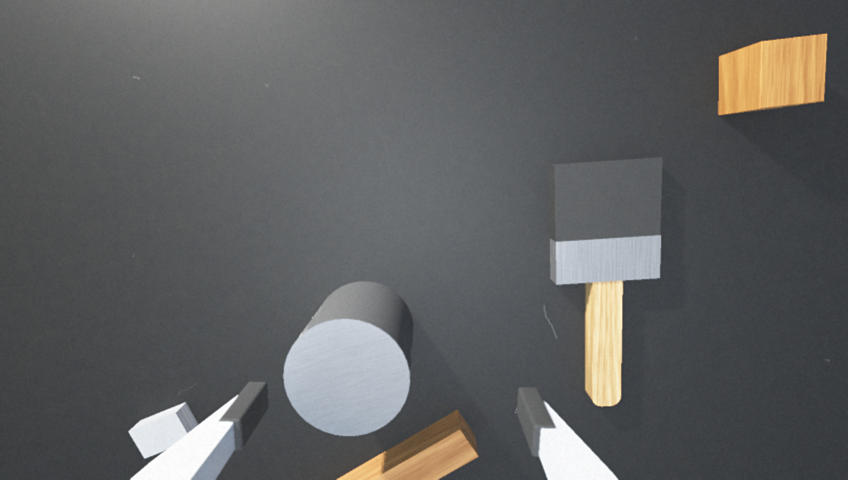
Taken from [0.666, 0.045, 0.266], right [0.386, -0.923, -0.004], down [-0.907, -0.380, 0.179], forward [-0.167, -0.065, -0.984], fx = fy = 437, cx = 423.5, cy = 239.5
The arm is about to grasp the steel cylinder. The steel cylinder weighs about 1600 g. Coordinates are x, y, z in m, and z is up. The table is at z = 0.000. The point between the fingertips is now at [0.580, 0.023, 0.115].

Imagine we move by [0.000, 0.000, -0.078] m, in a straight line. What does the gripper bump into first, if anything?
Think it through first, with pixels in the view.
Path of the gripper's tip: [392, 397] to [403, 322]
Height above the table: 0.115 m to 0.037 m
After 0.049 m, a finger hits the steel cylinder at [302, 352].
Answer: The steel cylinder
